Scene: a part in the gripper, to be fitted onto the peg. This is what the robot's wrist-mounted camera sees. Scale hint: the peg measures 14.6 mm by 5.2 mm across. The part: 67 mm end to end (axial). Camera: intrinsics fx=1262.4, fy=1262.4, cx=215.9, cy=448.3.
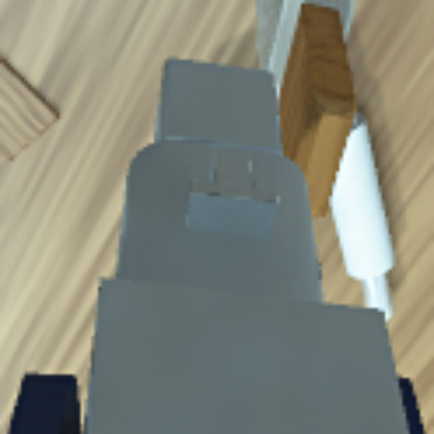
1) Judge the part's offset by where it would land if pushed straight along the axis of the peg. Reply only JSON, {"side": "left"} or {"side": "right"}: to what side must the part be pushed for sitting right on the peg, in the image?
{"side": "right"}
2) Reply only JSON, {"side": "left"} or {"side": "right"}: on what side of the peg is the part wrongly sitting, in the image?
{"side": "left"}
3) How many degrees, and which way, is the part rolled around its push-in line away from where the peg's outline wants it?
3° counterclockwise.
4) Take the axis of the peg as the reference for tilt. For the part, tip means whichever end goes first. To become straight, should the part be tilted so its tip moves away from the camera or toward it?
It should be tilted so its tip moves away from the camera.
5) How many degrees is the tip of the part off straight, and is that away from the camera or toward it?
2°, toward the camera
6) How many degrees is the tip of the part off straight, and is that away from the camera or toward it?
2°, toward the camera
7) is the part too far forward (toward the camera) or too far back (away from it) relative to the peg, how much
too far forward, 3.8 mm
